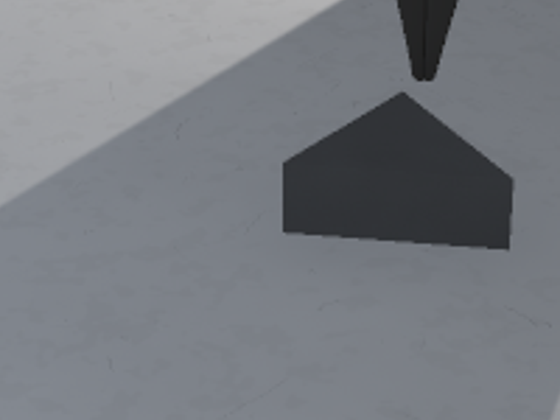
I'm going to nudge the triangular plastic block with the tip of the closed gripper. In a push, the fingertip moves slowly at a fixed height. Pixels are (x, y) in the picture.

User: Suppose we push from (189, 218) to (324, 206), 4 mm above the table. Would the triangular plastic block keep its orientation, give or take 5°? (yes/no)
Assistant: no
